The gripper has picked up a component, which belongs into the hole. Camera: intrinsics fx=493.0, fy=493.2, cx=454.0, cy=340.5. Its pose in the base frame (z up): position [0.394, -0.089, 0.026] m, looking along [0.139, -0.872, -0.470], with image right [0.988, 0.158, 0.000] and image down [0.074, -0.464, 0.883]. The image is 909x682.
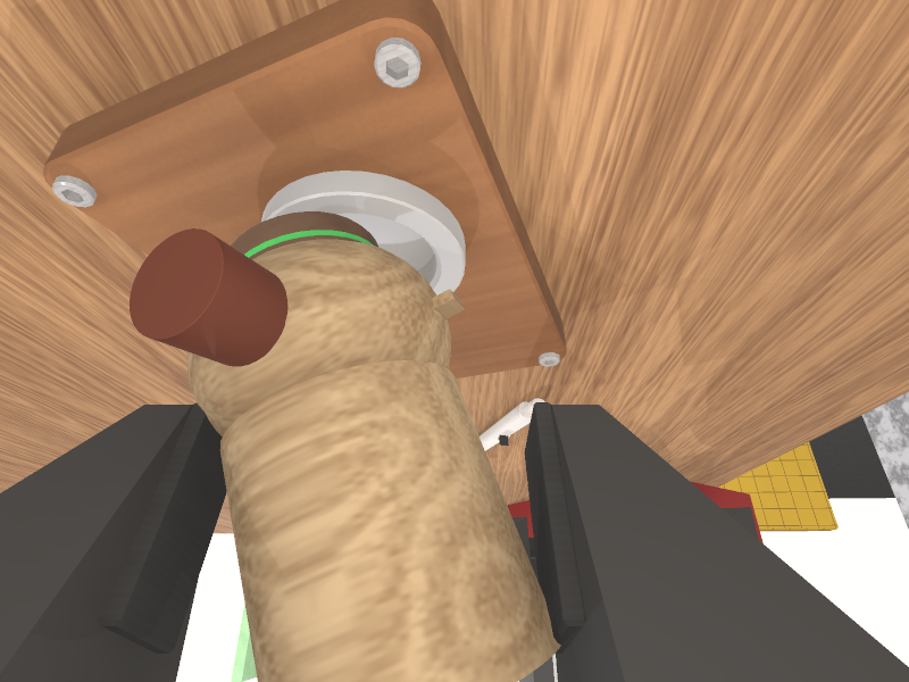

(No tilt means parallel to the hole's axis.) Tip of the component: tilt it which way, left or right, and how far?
20.0° to the right
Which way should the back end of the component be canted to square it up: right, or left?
It should be canted left.
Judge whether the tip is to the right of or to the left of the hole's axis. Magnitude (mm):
Left, 11.3 mm
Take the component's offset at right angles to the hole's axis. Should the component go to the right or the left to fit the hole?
It should go to the right.
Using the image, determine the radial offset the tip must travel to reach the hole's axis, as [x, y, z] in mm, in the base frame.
[10.5, -6.7, 0.0]
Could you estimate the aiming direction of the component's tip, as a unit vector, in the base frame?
[-0.35, -0.04, -0.94]
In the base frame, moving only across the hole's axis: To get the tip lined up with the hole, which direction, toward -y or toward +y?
-y
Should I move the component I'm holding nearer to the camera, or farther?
I should move it farther.
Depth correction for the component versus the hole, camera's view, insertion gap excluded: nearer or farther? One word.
farther
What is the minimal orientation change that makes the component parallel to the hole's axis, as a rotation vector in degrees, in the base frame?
[2, -21, 0]
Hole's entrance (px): (363, 267)
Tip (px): (302, 265)
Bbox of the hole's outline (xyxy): [287, 217, 436, 306]
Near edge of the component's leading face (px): (303, 211)
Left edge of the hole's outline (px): (287, 254)
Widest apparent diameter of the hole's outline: 149 px
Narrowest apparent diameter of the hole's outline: 87 px
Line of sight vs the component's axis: 51.5 degrees
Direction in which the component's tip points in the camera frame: [-0.35, -0.83, 0.42]
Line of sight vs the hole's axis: 54.2 degrees
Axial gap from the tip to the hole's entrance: 5.8 mm
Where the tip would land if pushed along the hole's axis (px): (307, 240)
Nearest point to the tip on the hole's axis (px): (361, 291)
